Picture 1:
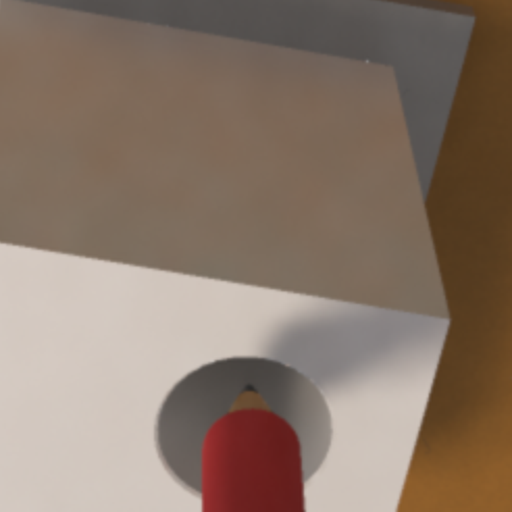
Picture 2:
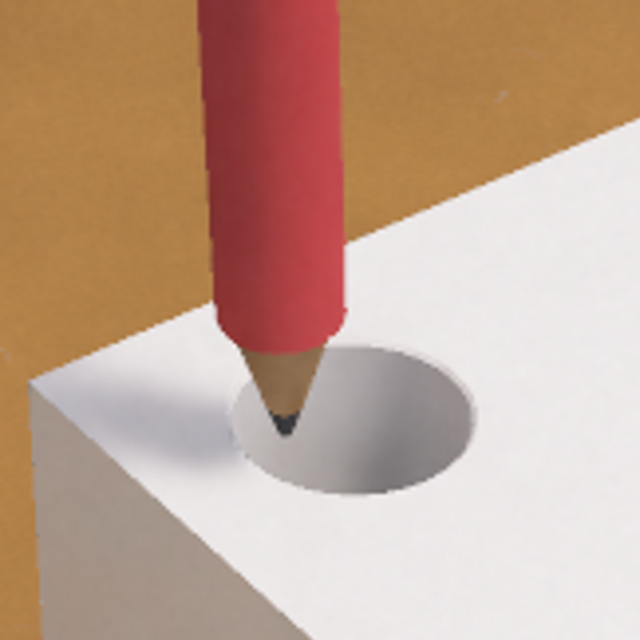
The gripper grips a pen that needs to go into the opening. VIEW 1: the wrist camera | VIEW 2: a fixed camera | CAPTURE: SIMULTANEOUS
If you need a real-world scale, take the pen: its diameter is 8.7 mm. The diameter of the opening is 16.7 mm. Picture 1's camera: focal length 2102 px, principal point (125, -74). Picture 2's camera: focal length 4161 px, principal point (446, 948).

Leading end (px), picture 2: (285, 432)
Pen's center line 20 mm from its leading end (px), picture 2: (275, 197)
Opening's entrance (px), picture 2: (352, 415)
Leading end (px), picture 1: (249, 388)
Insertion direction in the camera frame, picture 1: [0.02, -0.37, 0.93]
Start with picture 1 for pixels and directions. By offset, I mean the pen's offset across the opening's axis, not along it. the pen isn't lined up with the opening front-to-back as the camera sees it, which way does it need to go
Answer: back, away from the camera
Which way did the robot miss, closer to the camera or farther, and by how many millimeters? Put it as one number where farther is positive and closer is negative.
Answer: -6.4 mm
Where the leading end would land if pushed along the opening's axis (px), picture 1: (248, 375)
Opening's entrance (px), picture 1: (245, 433)
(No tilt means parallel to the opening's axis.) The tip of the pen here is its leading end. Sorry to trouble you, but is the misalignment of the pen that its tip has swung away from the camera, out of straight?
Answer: Yes
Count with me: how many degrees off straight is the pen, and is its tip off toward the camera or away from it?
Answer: 4 degrees, away from the camera.
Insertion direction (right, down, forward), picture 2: [-0.03, 0.70, 0.71]
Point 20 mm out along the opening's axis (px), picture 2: (355, 172)
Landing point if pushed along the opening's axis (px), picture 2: (285, 456)
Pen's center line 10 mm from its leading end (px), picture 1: (251, 447)
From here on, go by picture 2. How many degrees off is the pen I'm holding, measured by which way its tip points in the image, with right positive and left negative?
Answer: 2°
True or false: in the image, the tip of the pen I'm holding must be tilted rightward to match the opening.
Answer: False
